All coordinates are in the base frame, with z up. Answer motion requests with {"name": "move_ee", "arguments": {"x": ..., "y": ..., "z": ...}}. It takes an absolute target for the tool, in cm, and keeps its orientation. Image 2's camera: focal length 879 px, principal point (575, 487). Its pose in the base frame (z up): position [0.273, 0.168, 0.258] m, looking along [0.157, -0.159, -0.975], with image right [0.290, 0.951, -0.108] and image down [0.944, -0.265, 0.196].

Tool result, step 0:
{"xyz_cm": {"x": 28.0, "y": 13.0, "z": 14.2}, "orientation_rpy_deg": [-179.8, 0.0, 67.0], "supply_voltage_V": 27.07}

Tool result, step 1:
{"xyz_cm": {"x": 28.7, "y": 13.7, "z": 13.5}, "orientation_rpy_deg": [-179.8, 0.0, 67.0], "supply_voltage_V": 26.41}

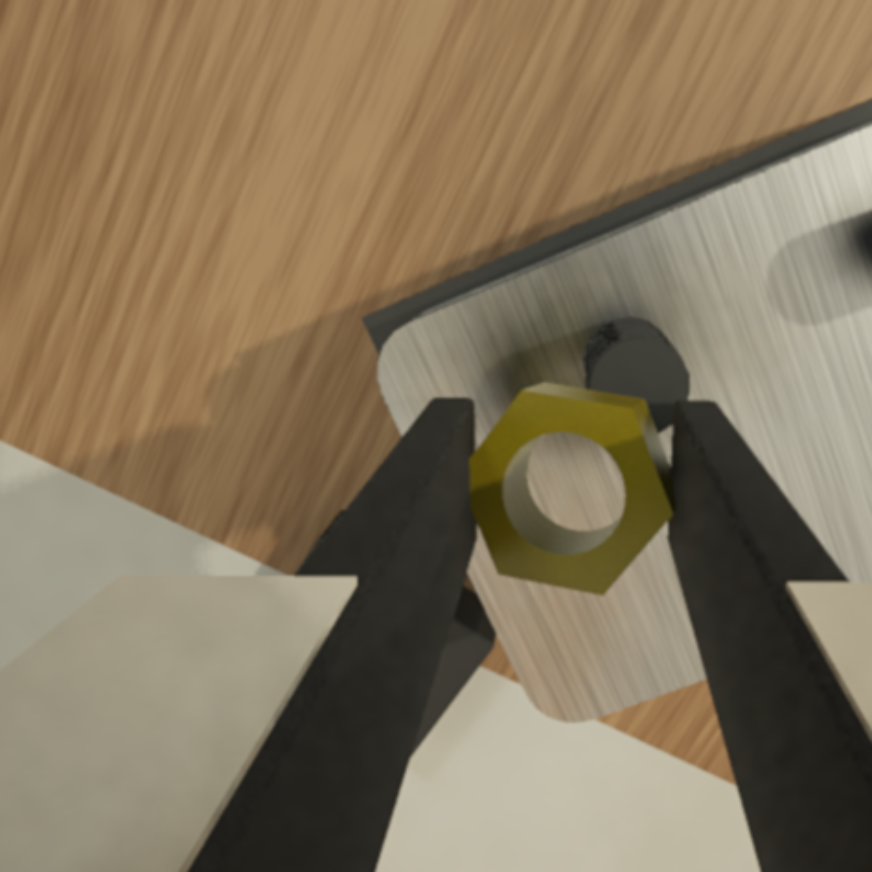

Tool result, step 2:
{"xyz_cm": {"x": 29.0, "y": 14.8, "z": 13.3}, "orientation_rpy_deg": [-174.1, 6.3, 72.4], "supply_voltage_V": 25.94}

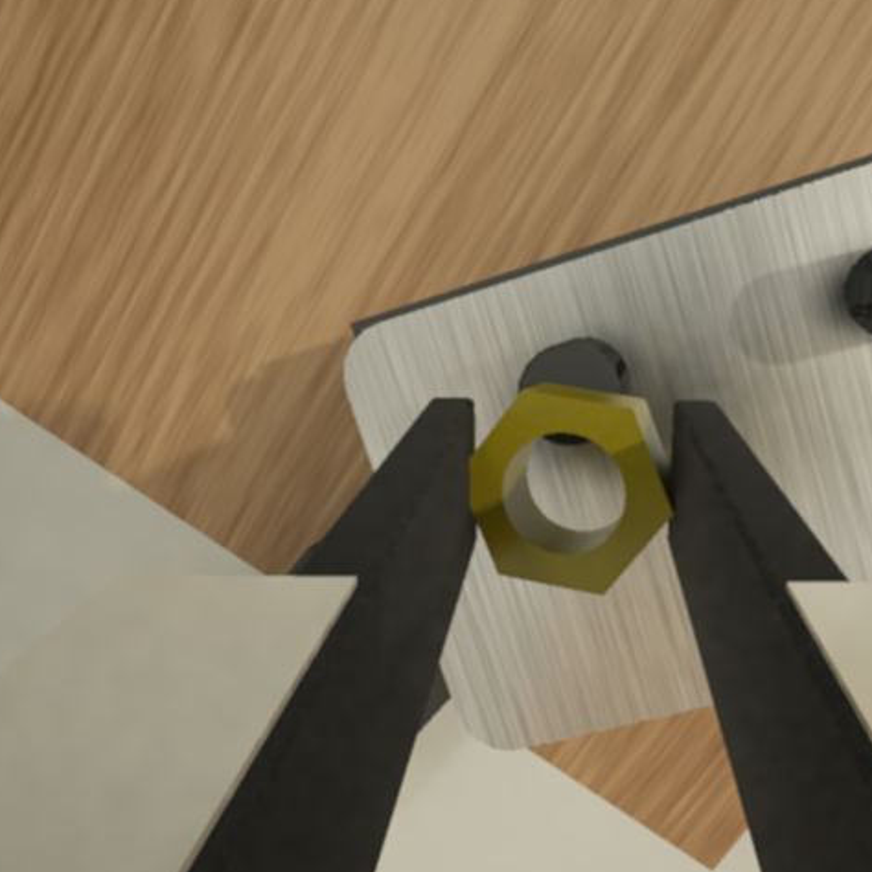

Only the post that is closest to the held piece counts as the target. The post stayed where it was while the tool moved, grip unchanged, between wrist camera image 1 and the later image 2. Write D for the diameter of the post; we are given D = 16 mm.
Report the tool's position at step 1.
{"x": 28.7, "y": 13.7, "z": 13.5}
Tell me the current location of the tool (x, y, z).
{"x": 29.0, "y": 14.8, "z": 13.3}
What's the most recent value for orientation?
[-174.1, 6.3, 72.4]
